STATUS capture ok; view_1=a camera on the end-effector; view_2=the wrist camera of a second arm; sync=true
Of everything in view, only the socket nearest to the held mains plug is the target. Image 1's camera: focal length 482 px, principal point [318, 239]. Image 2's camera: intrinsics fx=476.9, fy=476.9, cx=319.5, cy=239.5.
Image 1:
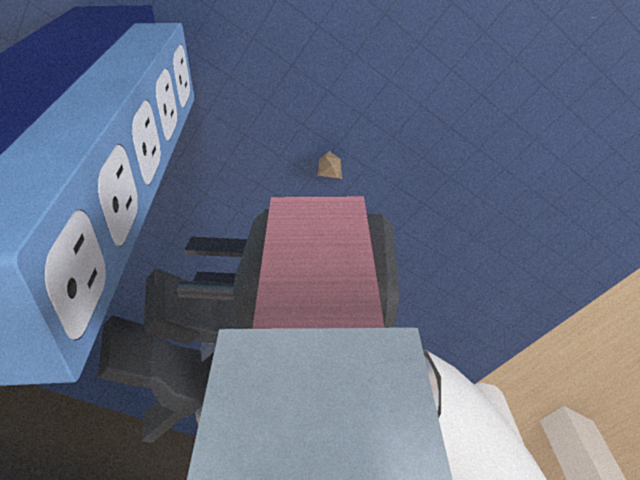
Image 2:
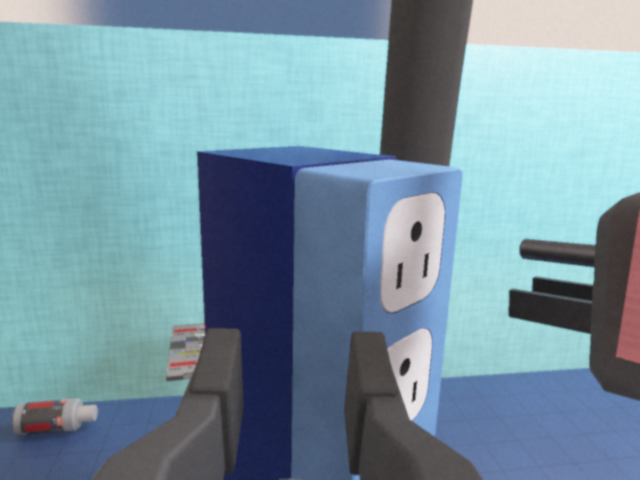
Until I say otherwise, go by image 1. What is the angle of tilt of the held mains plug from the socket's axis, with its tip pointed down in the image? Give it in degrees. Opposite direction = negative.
-5
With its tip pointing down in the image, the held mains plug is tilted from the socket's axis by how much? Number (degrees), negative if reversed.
-5
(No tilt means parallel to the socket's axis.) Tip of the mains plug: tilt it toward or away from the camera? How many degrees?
Toward, 5°
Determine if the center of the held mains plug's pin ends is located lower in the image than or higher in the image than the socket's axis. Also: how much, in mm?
Lower, 1 mm
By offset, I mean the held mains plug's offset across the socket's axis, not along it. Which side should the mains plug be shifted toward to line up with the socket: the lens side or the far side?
the far side
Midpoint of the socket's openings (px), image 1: [79, 273]
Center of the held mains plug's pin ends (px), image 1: [184, 275]
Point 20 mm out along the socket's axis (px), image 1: [153, 270]
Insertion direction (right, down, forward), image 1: [-1.00, 0.04, -0.04]
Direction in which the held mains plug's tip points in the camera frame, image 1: [-1.00, -0.05, 0.05]
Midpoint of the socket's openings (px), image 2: [414, 252]
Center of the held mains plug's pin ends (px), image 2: [521, 273]
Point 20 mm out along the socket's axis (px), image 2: [484, 271]
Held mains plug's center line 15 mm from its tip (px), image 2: [594, 284]
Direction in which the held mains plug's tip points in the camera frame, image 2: [-0.70, -0.09, 0.70]
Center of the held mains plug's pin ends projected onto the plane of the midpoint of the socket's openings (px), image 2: [414, 246]
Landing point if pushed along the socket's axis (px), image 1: [77, 279]
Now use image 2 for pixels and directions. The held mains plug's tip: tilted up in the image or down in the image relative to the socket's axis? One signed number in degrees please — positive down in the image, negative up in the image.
6
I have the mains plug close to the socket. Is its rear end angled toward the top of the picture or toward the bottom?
Top
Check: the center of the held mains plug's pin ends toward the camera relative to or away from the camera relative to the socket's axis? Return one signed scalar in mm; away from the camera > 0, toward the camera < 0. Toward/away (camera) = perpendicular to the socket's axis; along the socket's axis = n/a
-1
